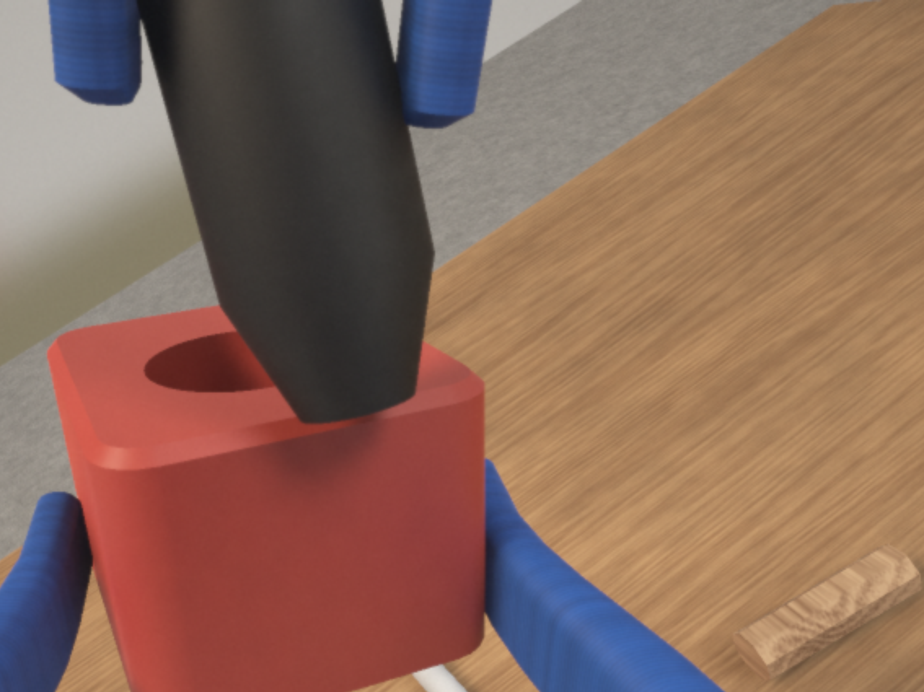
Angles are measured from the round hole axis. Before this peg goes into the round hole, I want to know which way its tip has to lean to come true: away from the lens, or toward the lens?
Away from the lens

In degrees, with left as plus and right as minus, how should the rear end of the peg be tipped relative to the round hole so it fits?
-9°

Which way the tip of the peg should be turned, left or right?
It should be turned to the left.

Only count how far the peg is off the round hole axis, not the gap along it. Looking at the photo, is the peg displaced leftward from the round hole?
No

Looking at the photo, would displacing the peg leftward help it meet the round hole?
Yes

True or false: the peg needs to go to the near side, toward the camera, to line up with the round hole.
False

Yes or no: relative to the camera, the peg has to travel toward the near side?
No
